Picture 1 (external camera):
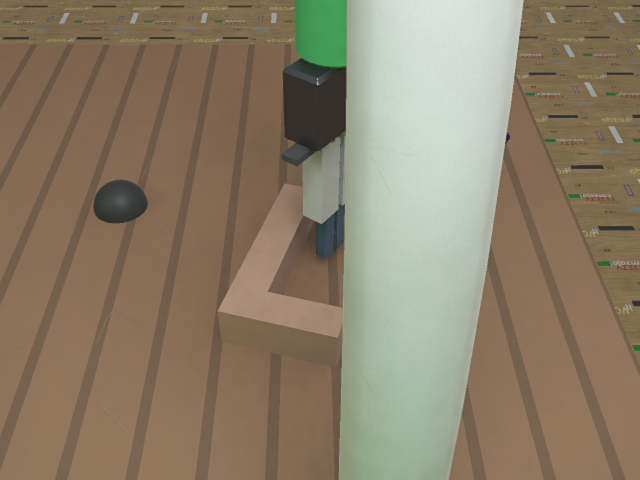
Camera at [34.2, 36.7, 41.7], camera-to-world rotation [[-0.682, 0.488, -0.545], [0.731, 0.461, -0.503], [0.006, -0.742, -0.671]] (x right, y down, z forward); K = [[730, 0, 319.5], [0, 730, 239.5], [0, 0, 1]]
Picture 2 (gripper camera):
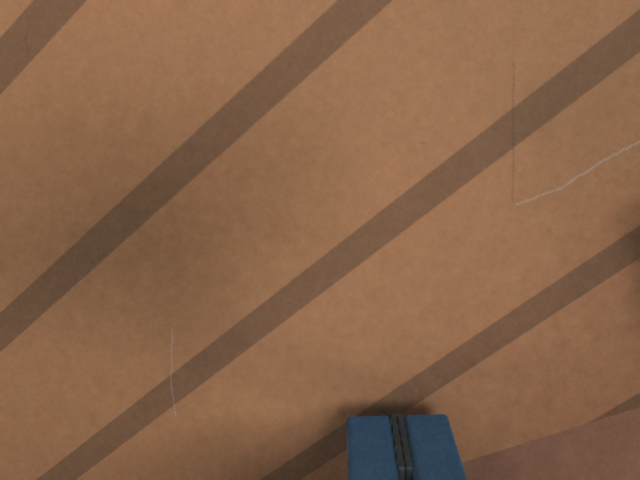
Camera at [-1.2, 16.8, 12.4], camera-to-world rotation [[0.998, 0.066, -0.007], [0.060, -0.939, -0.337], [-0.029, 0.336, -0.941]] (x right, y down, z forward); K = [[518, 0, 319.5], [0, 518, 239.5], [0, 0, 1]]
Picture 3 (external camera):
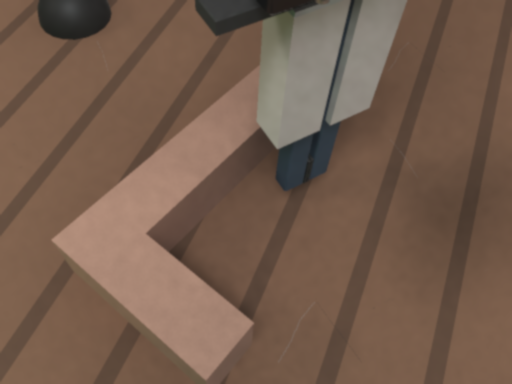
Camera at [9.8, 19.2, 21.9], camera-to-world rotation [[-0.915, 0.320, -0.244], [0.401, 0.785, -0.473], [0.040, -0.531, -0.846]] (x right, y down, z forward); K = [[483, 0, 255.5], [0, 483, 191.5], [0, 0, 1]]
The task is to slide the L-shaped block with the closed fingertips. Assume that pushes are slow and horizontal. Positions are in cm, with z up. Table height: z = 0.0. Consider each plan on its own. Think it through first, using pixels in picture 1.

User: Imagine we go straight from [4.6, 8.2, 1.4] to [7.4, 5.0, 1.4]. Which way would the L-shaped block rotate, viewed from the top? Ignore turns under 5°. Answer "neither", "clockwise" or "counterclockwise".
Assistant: Center of mass: [279, 278]
Path: [308, 269] to [254, 268]
Looking along the push, its line passes 1.3 cm right of the center of mass.
Pushing on the right turns it counterclockwise.
Answer: counterclockwise

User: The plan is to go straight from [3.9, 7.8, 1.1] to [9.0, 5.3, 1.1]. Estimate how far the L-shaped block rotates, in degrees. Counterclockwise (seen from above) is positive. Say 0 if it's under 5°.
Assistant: Center of mass: [279, 278]
Path: [311, 265] to [242, 283]
Looking along the push, its line passes 1.0 cm right of the center of mass.
Pushing on the right turns it counterclockwise.
Answer: 25

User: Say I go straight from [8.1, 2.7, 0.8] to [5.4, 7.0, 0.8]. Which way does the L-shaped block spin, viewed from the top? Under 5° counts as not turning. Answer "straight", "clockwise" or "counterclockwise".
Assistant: Center of mass: [279, 278]
Path: [229, 264] to [290, 272]
Looking along the push, its line passes 1.6 cm left of the center of mass.
Pushing on the left turns it clockwise.
Answer: clockwise

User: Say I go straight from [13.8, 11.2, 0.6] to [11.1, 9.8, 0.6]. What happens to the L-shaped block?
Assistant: Center of mass: [279, 278]
Path: [248, 364] to [263, 332]
Looking along the push, its line passes 0.3 cm right of the center of mass.
That leaves almost no lever to turn it.
Answer: It slides along with almost no turn.

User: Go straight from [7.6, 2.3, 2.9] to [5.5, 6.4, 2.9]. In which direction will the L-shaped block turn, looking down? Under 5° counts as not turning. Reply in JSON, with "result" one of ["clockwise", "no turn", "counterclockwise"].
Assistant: Center of mass: [279, 278]
Path: [228, 240] to [283, 251]
Looking along the push, its line passes 1.8 cm left of the center of mass.
Pushing on the left turns it clockwise.
Answer: {"result": "clockwise"}

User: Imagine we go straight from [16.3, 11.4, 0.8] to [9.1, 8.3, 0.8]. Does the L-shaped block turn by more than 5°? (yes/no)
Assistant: Center of mass: [279, 278]
Path: [224, 386] to [268, 306]
The line of the push goes through the center of mass.
That leaves almost no lever to turn it.
Answer: no
